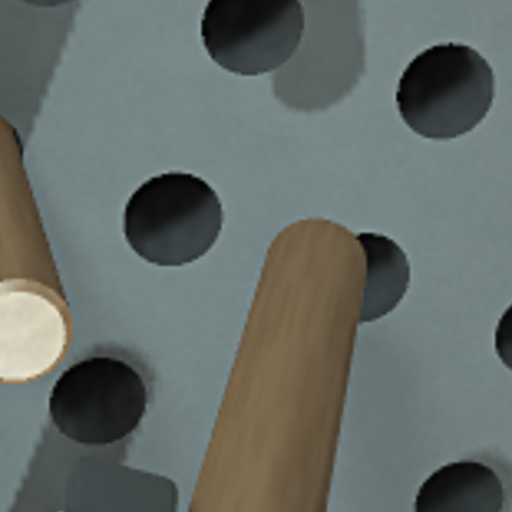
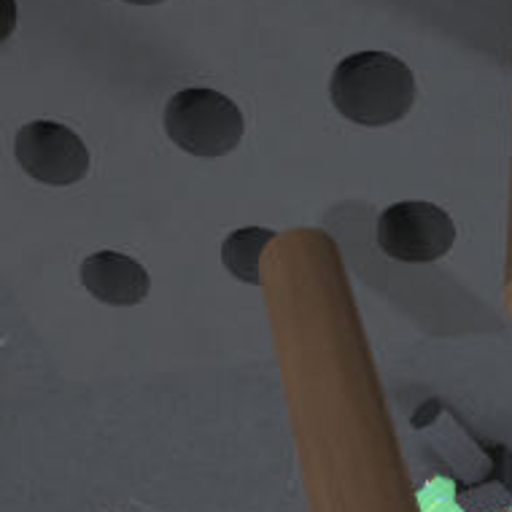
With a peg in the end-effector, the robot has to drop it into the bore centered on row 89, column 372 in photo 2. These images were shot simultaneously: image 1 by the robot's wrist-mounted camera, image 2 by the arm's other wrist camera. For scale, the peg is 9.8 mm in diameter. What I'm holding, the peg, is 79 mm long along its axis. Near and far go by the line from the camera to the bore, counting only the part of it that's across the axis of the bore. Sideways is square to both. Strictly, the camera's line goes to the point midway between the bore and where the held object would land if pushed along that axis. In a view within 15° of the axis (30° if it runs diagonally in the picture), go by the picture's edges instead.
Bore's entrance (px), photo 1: (173, 219)
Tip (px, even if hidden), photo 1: (316, 263)
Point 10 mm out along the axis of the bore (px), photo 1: (189, 255)
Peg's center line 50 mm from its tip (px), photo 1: (266, 475)
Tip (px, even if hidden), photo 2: (298, 260)
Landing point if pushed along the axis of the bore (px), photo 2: (324, 148)
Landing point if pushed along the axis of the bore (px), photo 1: (268, 182)

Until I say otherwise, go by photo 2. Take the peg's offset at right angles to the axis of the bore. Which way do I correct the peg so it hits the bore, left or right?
right

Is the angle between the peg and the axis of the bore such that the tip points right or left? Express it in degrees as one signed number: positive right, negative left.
-15

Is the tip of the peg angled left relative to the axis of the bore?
Yes

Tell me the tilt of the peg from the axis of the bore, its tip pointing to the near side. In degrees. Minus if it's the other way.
-10

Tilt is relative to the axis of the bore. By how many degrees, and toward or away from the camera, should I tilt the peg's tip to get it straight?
10 degrees, toward the camera.

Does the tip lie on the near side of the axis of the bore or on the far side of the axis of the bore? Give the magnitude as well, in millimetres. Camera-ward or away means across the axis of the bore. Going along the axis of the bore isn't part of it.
Far side, 9.9 mm

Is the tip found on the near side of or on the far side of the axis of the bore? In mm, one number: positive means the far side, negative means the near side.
9.9

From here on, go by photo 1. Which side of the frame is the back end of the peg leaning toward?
Left

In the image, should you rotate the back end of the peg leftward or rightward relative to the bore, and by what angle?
Rightward, 14°
